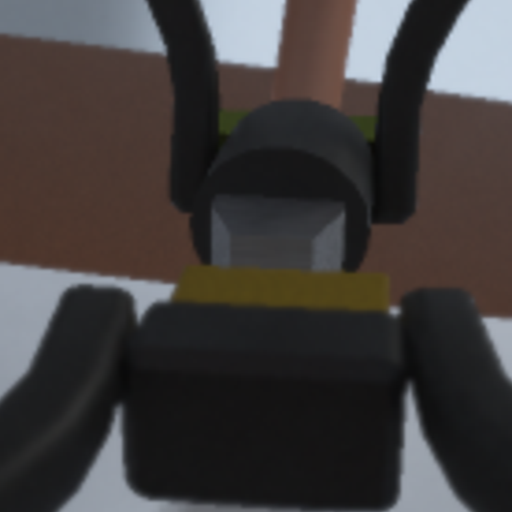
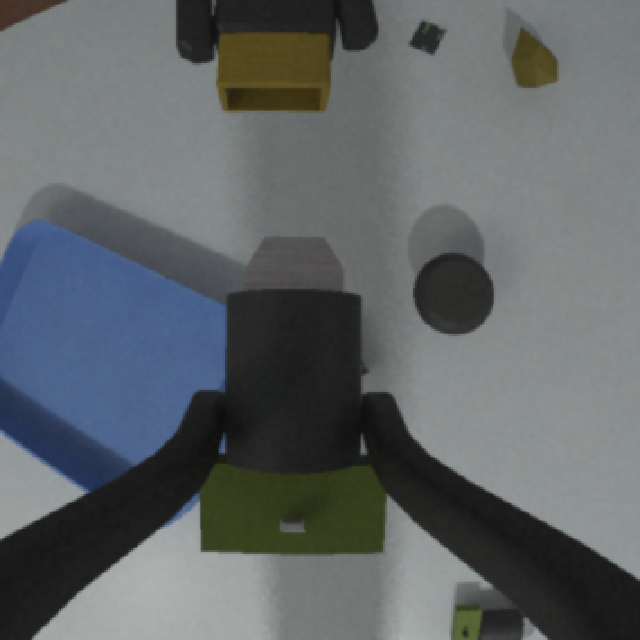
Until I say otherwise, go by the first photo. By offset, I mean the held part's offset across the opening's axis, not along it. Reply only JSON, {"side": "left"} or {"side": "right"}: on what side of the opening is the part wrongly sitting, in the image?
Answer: {"side": "left"}

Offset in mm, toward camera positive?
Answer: -4.2 mm

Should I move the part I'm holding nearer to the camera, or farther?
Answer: I should move it nearer.

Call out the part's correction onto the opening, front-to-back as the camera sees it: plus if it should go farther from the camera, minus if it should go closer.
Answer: -4.2 mm
